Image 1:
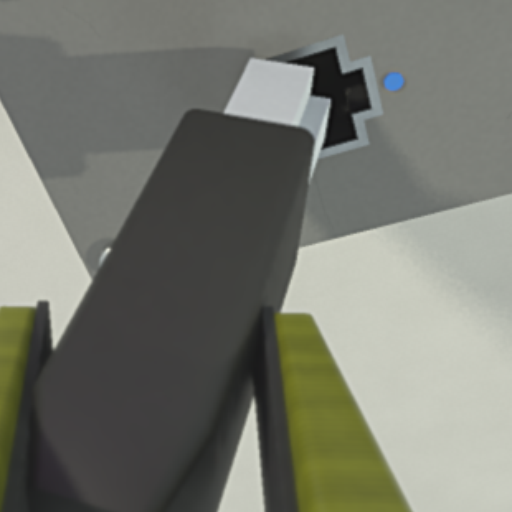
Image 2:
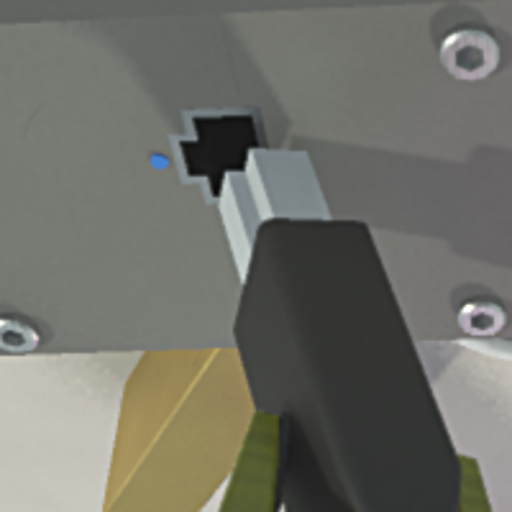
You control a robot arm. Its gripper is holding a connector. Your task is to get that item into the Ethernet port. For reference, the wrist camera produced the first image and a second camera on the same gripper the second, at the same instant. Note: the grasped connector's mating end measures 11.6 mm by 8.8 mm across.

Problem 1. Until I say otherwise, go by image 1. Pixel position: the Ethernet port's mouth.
(316, 103)

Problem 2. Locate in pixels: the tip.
(276, 109)

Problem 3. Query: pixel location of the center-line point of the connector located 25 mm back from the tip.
(215, 256)

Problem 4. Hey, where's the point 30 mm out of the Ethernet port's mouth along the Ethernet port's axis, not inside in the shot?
(355, 265)

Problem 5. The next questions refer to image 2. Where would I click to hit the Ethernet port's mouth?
(231, 157)

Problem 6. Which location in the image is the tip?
(268, 189)

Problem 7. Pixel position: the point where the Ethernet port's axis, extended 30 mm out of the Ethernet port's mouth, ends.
(204, 352)

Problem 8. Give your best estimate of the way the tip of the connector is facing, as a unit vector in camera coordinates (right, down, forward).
[-0.29, -0.78, 0.55]

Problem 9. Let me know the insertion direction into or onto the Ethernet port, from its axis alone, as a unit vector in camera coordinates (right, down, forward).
[0.01, -0.82, 0.57]

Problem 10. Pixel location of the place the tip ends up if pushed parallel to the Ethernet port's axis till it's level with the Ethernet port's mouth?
(270, 171)

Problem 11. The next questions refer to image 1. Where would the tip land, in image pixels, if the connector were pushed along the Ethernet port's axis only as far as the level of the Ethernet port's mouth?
(274, 96)

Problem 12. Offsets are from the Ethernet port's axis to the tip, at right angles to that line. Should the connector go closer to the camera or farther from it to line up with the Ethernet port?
Farther

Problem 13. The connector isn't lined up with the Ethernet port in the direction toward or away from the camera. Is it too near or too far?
Too near

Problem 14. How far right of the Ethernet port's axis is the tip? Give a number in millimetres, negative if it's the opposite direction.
-4

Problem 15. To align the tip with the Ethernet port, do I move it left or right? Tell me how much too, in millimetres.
4 mm right

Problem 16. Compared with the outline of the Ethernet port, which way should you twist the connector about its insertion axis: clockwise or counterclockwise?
Twist it counterclockwise.

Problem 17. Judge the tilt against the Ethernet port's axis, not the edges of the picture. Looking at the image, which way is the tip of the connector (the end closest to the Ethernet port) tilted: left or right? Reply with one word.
right

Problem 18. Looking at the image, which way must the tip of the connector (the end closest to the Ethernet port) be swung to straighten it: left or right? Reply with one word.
left

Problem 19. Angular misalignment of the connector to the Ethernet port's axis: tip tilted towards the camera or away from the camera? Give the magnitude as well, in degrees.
1° towards
